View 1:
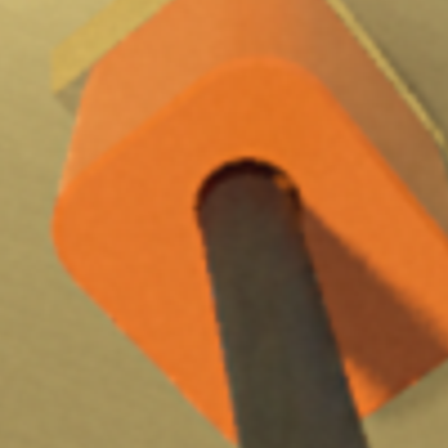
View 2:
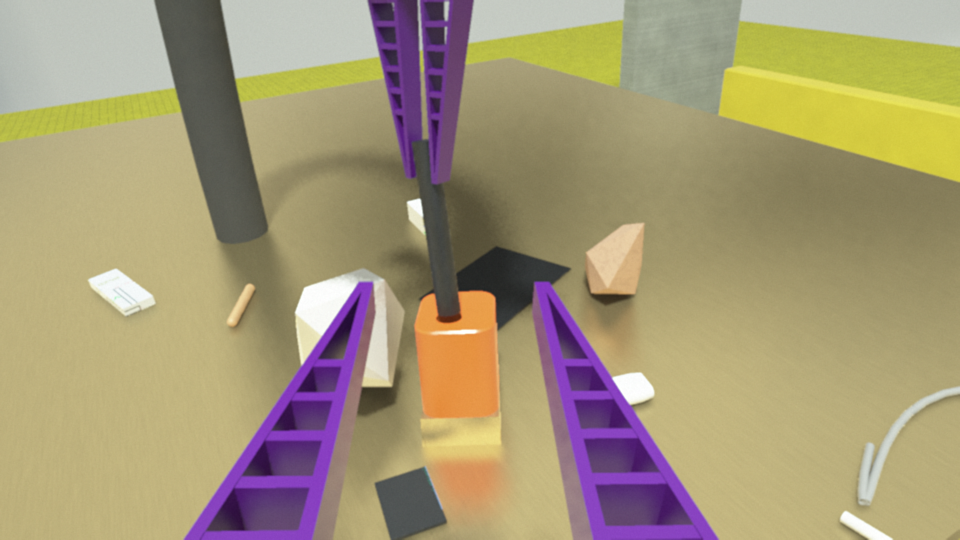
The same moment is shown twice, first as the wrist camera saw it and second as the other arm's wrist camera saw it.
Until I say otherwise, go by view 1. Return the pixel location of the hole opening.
(248, 209)
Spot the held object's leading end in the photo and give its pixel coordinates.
(248, 222)
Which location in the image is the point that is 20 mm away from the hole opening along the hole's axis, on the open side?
(249, 282)
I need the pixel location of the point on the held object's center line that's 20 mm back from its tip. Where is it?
(267, 298)
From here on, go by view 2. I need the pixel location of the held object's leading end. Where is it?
(449, 311)
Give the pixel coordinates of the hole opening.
(448, 317)
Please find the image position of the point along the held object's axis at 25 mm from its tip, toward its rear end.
(441, 261)
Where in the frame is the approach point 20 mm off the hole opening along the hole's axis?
(445, 278)
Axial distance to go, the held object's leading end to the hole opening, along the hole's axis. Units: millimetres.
3 mm
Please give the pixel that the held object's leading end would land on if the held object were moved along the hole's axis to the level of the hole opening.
(449, 317)
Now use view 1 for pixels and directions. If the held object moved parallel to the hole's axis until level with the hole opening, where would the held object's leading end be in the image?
(248, 212)
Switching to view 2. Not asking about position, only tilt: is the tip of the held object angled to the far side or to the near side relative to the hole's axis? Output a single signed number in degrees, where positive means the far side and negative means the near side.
-3.8
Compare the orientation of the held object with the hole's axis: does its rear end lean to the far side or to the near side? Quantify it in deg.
3.8 deg to the far side
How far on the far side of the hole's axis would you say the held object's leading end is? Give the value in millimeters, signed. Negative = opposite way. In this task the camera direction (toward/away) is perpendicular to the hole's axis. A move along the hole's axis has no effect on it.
0
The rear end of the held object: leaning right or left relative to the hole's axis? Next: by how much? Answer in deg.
3.5 deg left
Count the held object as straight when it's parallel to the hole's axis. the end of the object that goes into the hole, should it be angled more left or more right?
left
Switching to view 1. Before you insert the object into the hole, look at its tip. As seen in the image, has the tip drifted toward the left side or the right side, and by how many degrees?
The left side, 5.1 degrees
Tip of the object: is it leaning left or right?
Left.
